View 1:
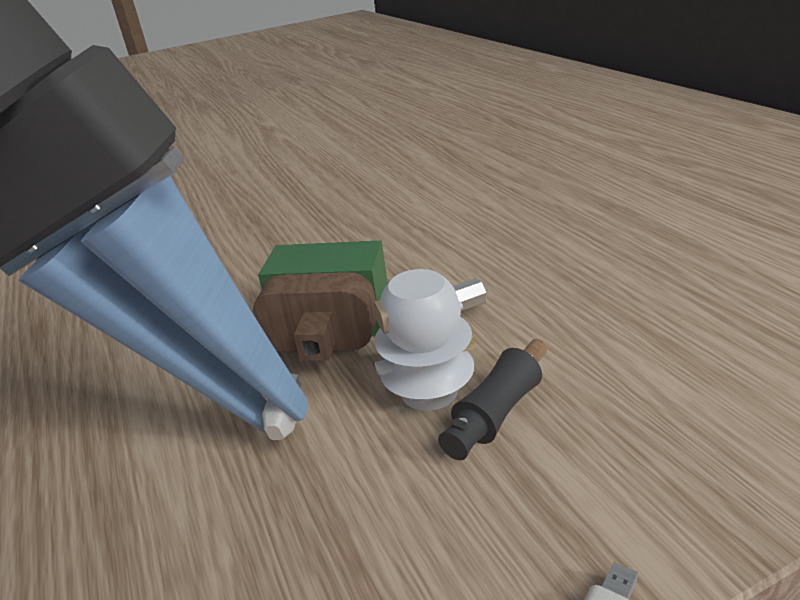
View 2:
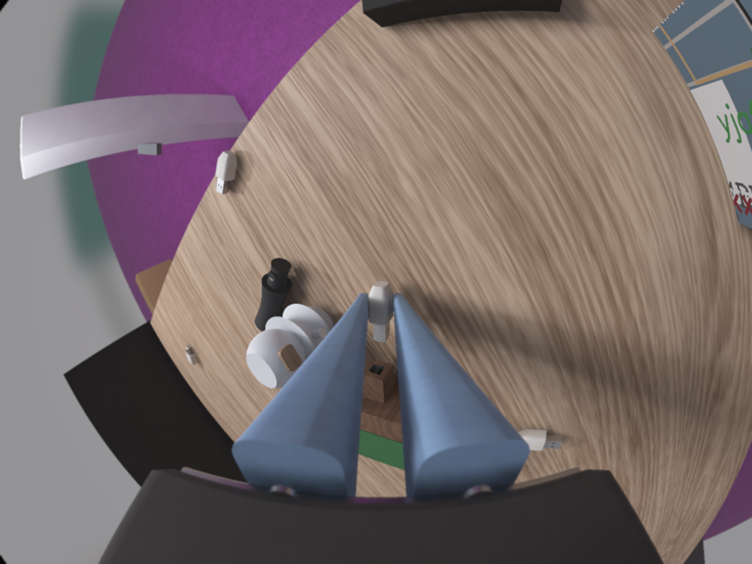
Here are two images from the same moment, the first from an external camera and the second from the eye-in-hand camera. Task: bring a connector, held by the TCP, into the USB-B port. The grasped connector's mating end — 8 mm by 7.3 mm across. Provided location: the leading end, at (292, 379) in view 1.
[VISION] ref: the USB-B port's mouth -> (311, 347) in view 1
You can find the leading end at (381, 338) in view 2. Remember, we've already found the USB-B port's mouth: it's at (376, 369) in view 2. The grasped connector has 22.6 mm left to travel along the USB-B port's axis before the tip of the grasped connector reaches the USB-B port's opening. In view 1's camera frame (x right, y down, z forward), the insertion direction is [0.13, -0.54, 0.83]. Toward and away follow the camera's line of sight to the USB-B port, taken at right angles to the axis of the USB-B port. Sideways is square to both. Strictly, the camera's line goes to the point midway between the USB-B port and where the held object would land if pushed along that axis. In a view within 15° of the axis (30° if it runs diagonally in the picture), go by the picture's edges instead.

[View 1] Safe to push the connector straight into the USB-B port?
Not yet. Swing the connector's rear end 2° to the left and 5° toward the viewer, pivoting on its leading end. Roll it 8° clockwise, as seen from its rear end. Move the connector 3 mm to the right and 3 mm toward the viewer. Then slide it straight in.
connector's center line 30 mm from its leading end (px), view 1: (275, 429)
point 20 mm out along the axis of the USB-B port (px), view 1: (301, 373)
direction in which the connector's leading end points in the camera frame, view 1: [0.12, -0.62, 0.78]
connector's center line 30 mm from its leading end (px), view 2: (380, 287)
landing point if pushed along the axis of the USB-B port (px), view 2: (383, 369)
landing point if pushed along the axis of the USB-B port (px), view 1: (304, 350)
